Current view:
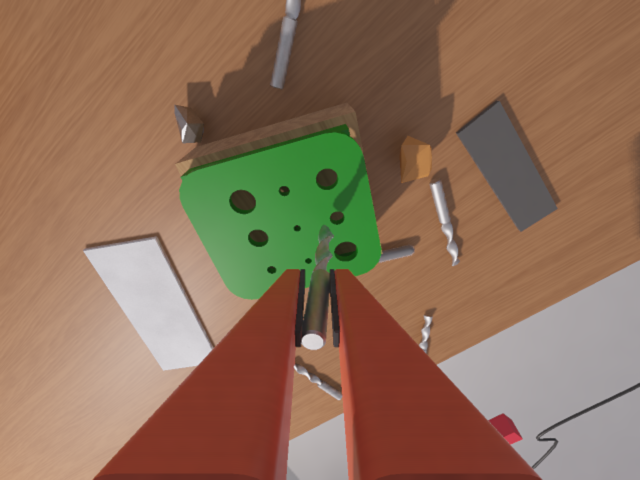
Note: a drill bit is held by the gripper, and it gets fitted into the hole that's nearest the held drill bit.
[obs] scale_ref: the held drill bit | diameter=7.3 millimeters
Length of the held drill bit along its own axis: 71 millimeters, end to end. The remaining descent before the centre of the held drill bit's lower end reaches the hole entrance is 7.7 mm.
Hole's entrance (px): x=337, y=218
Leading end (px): x=327, y=230
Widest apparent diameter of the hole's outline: 15 px
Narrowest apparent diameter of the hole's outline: 13 px
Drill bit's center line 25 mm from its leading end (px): x=323, y=256
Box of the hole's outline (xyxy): [329, 211, 344, 224]
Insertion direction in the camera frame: [-0.04, -0.51, 0.86]
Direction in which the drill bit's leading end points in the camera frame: [0.08, -0.46, 0.88]
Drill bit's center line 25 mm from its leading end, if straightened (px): x=330, y=260
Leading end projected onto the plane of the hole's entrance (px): x=326, y=223

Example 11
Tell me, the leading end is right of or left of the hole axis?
Left

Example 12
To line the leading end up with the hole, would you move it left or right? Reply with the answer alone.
Right

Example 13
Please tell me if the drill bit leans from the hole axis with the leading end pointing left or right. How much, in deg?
6° right

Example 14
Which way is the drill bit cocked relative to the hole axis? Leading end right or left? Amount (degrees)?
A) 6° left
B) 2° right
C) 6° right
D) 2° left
C

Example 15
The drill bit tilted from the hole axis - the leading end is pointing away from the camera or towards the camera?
Away

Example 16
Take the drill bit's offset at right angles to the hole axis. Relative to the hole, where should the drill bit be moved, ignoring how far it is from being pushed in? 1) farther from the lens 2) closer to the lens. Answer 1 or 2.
2

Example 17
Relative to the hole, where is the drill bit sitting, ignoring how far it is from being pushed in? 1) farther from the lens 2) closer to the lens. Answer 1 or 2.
1
